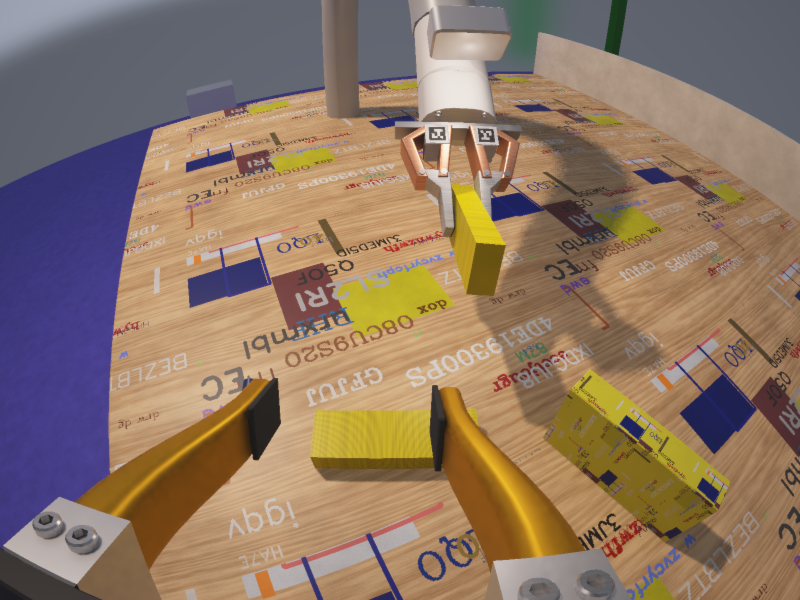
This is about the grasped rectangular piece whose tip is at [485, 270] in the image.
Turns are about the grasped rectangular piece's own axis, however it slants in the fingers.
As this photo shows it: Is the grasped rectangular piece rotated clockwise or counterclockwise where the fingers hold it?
clockwise
